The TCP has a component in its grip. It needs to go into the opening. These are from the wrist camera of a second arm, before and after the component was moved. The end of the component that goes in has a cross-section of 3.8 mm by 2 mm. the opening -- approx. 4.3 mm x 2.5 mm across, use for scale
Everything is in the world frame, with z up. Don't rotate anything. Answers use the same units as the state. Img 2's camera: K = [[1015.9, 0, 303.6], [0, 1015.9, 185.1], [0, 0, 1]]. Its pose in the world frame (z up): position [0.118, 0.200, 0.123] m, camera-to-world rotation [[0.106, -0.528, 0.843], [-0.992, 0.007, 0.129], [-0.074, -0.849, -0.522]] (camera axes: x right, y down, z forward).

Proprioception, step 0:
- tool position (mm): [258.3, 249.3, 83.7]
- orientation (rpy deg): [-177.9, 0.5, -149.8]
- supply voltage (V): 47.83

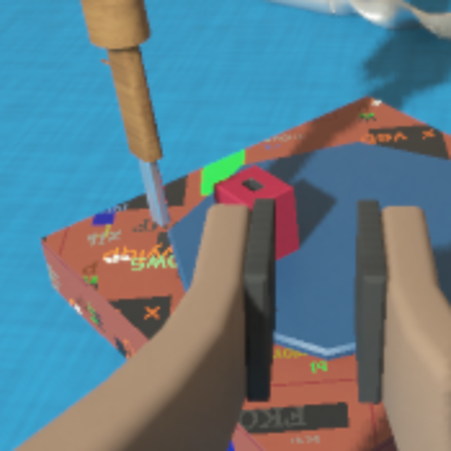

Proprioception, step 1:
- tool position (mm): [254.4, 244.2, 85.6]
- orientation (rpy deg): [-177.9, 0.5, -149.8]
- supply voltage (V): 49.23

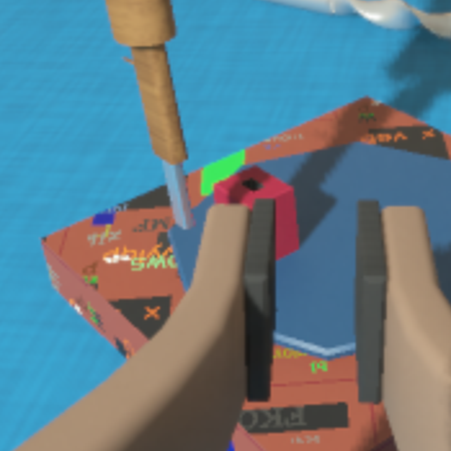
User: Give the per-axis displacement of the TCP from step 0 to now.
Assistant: [-3.9, -5.1, 1.9]
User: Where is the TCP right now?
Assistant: [254.4, 244.2, 85.6]
